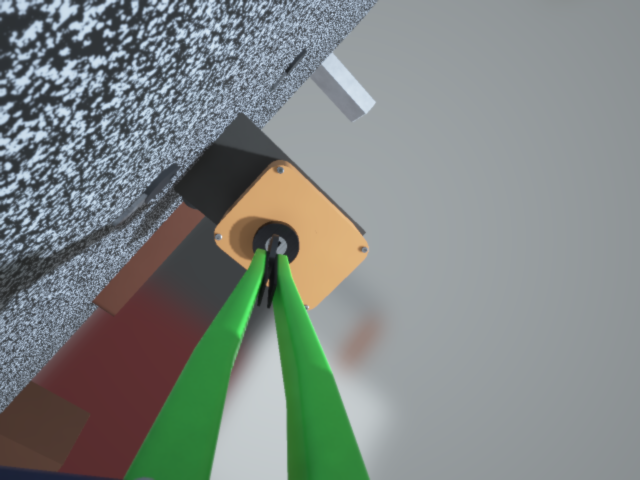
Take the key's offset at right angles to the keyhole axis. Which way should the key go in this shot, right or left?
It should go right.
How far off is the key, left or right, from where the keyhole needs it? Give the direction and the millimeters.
3 mm left
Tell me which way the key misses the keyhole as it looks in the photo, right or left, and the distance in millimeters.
Left, 3 millimeters
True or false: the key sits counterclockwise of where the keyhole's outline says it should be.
True.
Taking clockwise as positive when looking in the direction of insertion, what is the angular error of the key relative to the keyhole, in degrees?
-27°
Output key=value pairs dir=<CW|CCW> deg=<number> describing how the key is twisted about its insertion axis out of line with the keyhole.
dir=CCW deg=27
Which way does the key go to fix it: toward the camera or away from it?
Away from the camera, 10 mm.
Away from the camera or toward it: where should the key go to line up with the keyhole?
Away from it
